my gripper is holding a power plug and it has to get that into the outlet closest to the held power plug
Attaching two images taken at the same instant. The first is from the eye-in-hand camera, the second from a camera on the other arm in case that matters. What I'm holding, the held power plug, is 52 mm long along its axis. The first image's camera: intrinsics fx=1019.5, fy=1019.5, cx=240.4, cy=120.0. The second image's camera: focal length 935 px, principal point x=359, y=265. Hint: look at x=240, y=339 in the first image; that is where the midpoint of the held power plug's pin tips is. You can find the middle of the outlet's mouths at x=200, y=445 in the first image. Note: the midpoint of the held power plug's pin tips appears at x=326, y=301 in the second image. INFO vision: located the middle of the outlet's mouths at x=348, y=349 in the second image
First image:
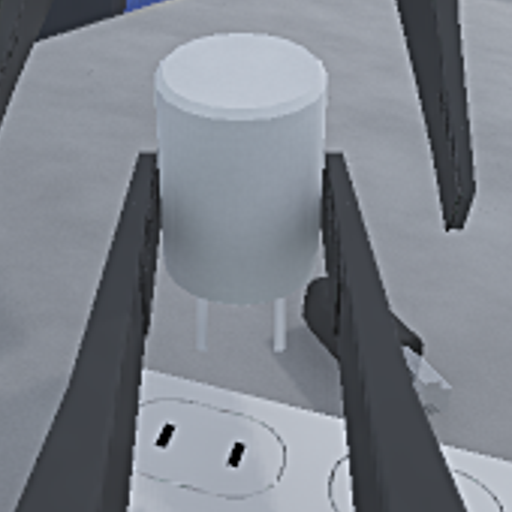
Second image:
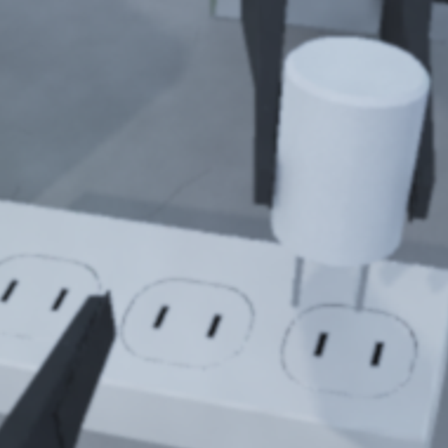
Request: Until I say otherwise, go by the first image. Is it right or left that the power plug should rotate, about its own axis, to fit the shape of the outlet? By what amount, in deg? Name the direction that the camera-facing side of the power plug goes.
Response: left, 13 deg
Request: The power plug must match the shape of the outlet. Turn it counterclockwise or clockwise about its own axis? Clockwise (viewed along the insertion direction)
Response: clockwise
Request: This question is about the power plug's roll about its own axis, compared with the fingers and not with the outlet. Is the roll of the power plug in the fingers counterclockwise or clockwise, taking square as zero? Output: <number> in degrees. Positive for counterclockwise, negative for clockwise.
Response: 0
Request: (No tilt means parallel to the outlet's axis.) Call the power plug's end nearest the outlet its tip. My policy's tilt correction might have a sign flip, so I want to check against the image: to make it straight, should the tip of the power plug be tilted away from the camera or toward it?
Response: The tip should be tilted toward the camera.
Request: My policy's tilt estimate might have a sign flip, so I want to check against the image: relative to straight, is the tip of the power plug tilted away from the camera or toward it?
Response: The tip is tilted away from the camera.
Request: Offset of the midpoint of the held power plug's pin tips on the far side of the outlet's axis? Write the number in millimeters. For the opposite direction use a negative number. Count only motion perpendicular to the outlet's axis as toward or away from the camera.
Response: 3
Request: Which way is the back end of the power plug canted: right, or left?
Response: It's canted left.
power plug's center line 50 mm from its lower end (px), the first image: x=240, y=78
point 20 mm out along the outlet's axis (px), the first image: x=216, y=344
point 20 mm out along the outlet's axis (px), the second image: x=346, y=292
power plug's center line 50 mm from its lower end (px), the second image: x=357, y=74
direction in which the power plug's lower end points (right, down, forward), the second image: [-0.13, 0.79, 0.60]
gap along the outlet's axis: 20 mm
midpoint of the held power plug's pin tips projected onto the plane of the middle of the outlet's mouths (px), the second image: x=330, y=358
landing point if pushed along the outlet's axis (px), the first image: x=224, y=439
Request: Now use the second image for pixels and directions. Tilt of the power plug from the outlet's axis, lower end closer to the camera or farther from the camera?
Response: closer
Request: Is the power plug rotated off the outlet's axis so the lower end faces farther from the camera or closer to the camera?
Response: closer
